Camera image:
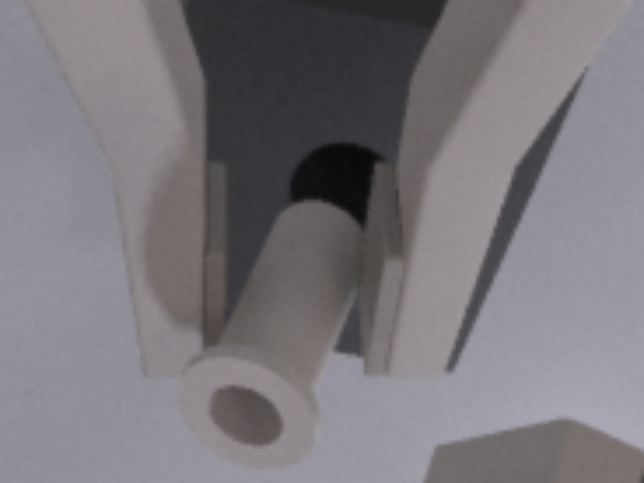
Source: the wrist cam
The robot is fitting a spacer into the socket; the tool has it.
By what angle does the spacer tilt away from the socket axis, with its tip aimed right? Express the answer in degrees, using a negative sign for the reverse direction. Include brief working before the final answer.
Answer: Tip at (320, 248)
20 mm back along its center line: (269, 363)
If it were straight, that would be at (307, 370)
The difference has a component of 38.9 px left
At about 8.22 px/mm, that's 38.9 / 8.22 = 4.7 mm
Its tail end leans asin(4.7 / 20) = 14° that way, so its tip points right
=> 14
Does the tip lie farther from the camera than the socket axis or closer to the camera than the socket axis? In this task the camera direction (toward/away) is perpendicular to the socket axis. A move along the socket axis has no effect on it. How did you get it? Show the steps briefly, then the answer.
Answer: Tip at (320, 248), socket at (341, 194)
Gap along the axis ≈ 16.9 mm
Pushed straight in, it lands at (330, 153)
Its miss has a component of 39.7 px closer to the camera
Scale that way ≈ 6.74 px/mm
Offset = 39.7 / 6.74 = 5.9 mm
=> Closer
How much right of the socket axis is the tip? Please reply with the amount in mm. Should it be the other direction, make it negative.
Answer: -2.0
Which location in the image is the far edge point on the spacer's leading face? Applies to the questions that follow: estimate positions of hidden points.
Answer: (316, 289)
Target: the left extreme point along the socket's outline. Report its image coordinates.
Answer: (290, 190)
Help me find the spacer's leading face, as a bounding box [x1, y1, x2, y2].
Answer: [272, 201, 369, 291]
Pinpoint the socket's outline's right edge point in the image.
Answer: (392, 197)
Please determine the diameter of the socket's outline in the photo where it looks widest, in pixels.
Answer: 103
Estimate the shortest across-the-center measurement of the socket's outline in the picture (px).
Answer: 91
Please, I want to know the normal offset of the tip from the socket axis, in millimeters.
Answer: 6.2
